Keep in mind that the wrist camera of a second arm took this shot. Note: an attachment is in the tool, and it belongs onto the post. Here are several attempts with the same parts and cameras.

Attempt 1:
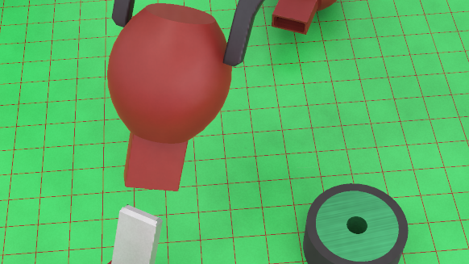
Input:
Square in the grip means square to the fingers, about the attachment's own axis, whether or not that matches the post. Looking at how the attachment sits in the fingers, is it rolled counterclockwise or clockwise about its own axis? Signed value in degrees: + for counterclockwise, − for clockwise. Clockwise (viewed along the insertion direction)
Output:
32
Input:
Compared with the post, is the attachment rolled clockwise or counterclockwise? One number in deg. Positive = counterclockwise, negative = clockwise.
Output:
34
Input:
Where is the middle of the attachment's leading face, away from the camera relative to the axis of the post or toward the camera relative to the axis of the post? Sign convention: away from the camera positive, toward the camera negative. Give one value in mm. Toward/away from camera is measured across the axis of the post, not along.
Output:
3.7
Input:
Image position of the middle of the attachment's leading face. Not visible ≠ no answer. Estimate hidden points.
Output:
[150, 183]
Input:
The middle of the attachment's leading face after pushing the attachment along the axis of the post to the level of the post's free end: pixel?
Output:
[146, 208]

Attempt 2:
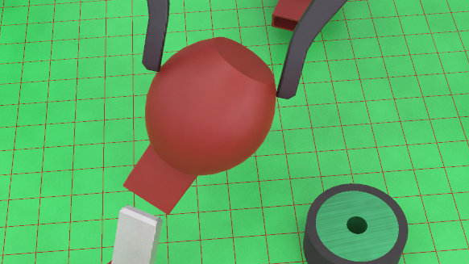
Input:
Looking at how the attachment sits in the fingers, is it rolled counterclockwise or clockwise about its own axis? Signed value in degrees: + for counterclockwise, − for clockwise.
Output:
-8
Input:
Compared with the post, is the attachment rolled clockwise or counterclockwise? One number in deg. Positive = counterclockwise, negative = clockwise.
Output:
14
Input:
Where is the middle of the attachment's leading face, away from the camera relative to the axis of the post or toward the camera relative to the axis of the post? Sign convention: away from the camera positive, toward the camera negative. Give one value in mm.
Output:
-0.7
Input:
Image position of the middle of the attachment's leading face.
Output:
[148, 194]
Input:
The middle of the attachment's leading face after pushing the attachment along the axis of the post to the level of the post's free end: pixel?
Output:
[145, 214]

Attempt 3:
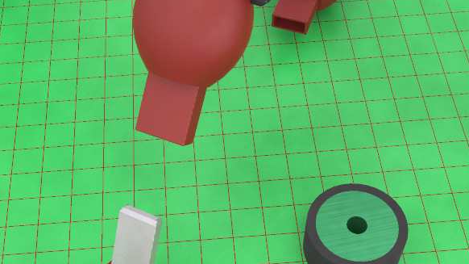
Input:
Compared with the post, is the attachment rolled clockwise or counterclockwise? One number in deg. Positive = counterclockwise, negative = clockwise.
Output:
1
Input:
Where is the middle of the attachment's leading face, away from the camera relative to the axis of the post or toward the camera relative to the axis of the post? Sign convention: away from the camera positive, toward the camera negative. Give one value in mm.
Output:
6.8
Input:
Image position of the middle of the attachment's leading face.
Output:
[163, 136]
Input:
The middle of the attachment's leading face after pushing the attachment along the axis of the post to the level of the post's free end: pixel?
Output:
[151, 205]

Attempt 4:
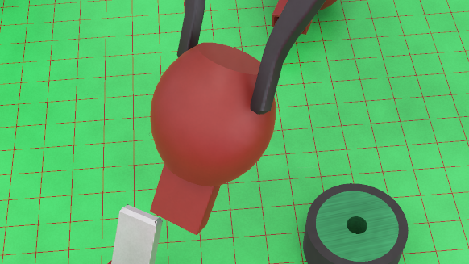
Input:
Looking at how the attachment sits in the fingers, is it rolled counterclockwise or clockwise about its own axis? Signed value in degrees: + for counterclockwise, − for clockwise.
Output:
32
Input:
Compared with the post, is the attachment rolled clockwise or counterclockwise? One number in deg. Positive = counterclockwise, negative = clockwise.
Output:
1
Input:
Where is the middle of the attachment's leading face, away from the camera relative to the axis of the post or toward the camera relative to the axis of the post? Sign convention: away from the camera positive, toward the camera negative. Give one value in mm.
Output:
-6.1
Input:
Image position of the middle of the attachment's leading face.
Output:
[178, 218]
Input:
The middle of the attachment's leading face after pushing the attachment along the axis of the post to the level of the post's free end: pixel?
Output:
[176, 227]

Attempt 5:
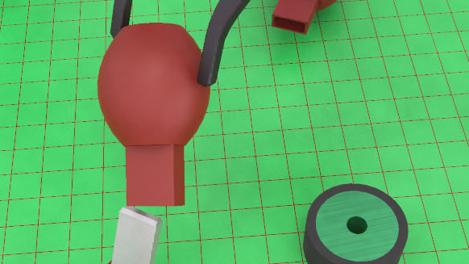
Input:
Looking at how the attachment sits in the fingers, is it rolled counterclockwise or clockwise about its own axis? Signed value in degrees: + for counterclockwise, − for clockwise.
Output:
11
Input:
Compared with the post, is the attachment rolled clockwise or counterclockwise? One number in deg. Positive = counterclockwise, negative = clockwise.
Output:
-2
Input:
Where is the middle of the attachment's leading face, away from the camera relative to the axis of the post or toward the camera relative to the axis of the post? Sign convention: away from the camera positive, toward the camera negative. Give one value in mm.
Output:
-3.7
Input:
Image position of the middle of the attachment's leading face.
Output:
[155, 205]
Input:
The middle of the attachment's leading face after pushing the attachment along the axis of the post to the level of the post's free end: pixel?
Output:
[153, 219]

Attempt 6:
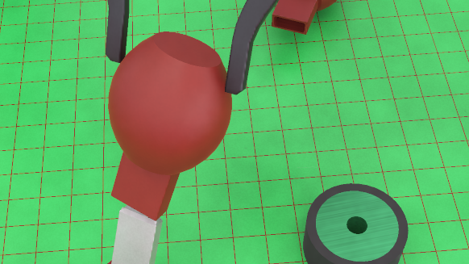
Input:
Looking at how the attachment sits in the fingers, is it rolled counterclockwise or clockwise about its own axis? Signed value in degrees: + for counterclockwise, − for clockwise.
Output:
-1
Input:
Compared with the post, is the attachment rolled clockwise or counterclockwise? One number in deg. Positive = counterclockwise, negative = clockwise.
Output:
0
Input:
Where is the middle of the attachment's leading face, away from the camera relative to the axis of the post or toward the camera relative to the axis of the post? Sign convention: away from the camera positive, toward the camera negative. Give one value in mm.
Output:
-0.5
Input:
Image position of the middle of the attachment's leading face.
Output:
[139, 203]
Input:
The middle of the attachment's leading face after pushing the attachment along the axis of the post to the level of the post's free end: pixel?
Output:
[137, 212]
